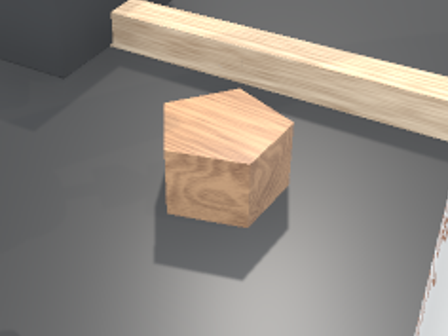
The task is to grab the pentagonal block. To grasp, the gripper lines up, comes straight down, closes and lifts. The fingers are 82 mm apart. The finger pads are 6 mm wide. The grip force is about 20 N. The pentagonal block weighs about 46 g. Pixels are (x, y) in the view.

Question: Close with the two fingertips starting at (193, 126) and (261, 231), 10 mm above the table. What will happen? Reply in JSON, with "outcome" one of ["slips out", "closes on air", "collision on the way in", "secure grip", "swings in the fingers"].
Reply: {"outcome": "secure grip"}
